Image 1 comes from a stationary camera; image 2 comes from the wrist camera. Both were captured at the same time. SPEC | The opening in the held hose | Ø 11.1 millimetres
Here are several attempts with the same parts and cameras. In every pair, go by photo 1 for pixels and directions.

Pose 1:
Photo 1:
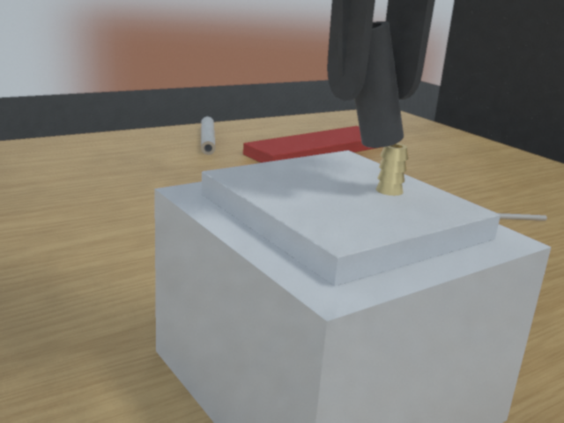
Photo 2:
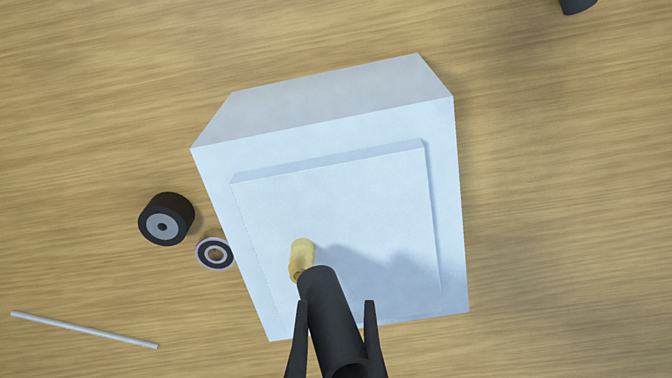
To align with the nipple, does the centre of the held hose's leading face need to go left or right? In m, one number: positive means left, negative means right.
-0.0051
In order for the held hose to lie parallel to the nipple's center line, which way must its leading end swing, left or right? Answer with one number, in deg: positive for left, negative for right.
+15
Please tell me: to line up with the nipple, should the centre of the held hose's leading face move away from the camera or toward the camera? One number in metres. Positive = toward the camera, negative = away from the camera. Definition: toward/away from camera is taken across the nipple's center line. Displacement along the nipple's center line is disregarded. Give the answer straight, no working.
-0.0041
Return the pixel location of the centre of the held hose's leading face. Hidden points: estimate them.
[382, 140]
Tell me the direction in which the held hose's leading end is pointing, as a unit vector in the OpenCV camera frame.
[0.21, 0.88, 0.42]

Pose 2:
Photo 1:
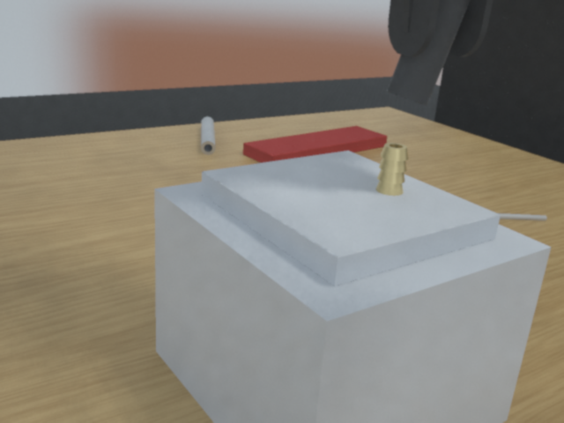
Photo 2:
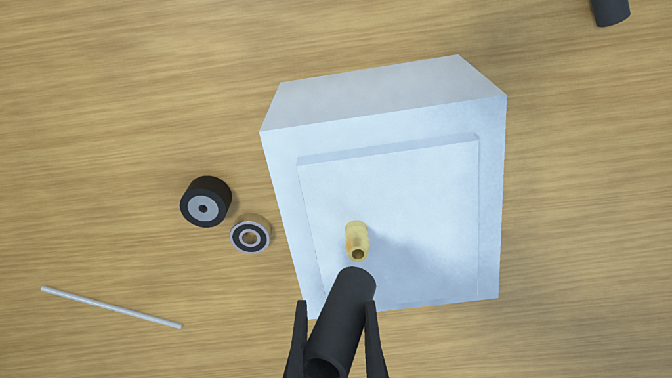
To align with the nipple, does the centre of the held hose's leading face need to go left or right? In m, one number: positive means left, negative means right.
+0.0015
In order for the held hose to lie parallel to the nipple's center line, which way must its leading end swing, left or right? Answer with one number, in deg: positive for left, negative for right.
-14
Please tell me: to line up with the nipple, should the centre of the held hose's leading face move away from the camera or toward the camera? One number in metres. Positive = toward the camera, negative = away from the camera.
+0.0004
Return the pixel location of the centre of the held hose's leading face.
[406, 98]
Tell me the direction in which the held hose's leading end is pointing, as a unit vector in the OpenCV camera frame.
[-0.33, 0.91, 0.24]
